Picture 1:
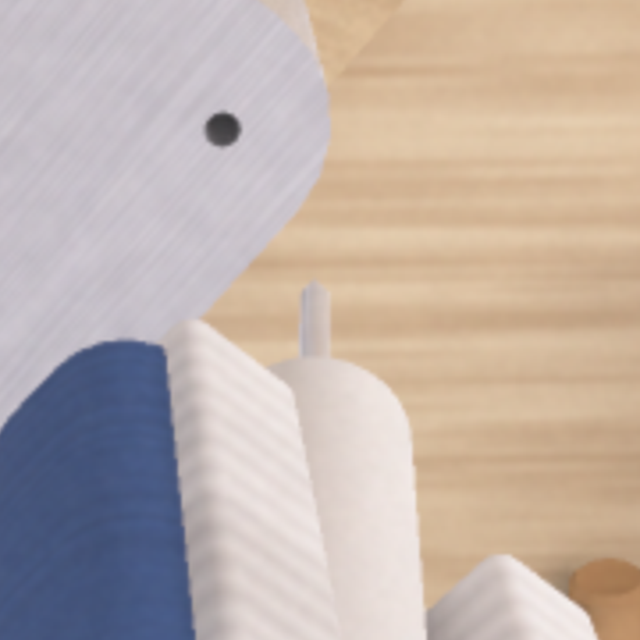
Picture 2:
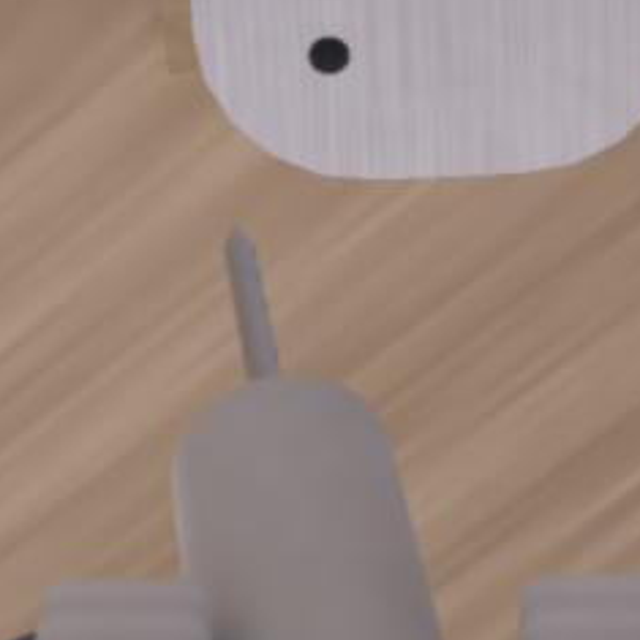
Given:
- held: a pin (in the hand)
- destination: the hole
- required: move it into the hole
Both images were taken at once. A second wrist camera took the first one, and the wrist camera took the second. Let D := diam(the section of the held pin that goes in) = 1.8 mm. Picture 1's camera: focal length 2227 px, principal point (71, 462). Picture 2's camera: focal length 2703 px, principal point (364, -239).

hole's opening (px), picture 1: (222, 129)
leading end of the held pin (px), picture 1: (315, 281)
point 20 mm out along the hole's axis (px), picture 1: (241, 257)
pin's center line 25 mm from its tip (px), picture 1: (312, 455)
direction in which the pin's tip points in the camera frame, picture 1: [0.10, -0.45, 0.89]
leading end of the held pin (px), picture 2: (234, 226)
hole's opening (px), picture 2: (329, 55)
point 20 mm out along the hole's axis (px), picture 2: (326, 212)
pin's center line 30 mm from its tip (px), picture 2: (297, 548)
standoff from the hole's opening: 19.0 mm
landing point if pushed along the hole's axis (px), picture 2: (246, 76)
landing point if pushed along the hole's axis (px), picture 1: (289, 158)
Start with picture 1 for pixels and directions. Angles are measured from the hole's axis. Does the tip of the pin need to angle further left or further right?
Further left
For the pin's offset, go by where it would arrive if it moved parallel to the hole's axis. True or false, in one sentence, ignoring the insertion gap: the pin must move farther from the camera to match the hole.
False, it must not move farther from the camera.
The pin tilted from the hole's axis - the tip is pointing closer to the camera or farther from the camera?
farther
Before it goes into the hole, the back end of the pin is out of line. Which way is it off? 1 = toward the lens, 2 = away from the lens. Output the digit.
1
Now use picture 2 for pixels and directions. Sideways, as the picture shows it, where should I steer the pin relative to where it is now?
Further right
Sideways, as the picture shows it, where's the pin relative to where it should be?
Too far left
